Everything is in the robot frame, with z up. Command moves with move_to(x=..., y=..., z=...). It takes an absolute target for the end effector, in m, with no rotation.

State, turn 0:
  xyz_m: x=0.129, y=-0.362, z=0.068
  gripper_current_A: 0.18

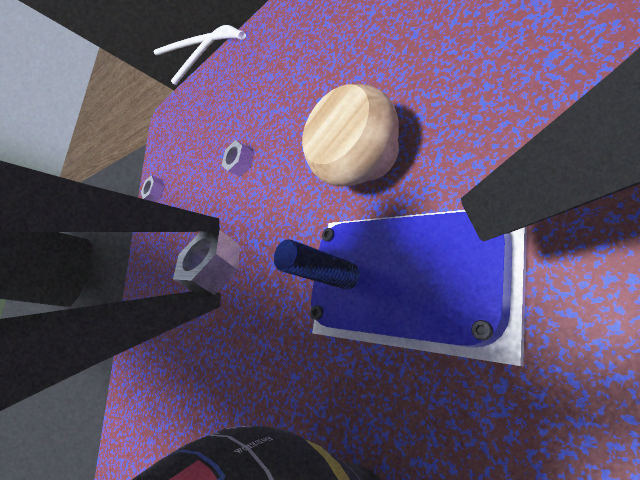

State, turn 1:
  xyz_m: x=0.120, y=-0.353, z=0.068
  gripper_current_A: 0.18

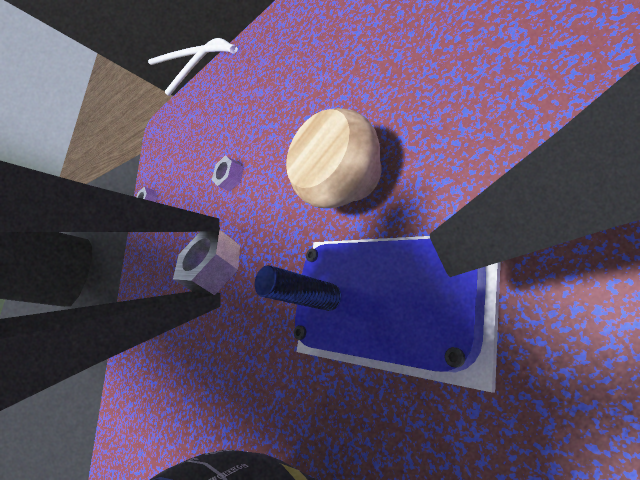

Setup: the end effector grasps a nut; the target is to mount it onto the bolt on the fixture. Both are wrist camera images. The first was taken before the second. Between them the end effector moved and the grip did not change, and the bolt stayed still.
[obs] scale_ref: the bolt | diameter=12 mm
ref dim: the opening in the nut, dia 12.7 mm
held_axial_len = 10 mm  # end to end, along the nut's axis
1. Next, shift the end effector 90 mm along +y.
move_to(x=0.120, y=-0.263, z=0.068)
